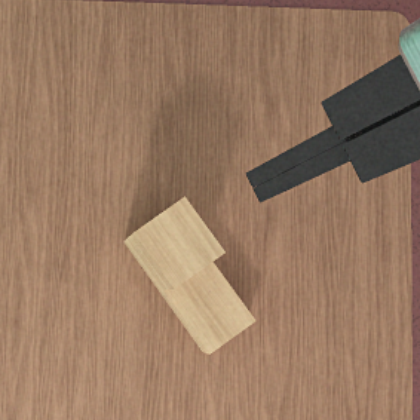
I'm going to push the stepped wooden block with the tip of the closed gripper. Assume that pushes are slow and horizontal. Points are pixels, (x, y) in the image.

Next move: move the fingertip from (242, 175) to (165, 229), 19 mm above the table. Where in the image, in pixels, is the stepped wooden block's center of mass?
(181, 264)

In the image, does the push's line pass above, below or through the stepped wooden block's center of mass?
Above it

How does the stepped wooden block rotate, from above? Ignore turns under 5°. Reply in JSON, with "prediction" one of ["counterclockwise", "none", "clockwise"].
{"prediction": "counterclockwise"}
